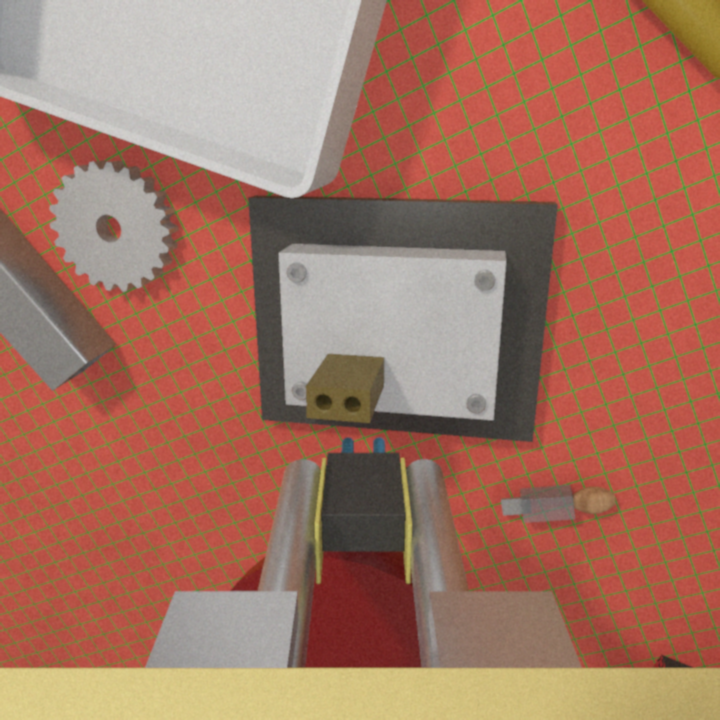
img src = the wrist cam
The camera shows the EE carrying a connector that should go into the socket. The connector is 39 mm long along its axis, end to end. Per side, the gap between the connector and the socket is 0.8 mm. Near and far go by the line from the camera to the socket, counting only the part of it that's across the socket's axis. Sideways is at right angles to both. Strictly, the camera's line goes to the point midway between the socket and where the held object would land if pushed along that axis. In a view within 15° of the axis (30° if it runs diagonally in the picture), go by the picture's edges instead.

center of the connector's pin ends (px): (363, 442)
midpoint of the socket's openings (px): (337, 404)
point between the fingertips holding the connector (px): (363, 483)
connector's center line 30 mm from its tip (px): (363, 508)
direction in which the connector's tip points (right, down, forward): [0.00, -0.36, 0.93]
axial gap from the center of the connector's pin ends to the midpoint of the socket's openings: 10.0 mm
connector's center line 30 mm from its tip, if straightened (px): (338, 506)
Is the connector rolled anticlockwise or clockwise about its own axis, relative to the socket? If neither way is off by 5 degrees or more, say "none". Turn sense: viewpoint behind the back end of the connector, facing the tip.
none
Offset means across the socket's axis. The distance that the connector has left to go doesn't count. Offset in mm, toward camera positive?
-1.8 mm
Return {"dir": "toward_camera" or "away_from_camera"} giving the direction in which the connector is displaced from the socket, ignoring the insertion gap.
{"dir": "away_from_camera"}
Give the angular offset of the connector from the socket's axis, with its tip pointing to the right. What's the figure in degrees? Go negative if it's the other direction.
-10
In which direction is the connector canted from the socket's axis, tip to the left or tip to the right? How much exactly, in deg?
left, 10 degrees
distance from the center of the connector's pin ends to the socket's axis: 10.6 mm
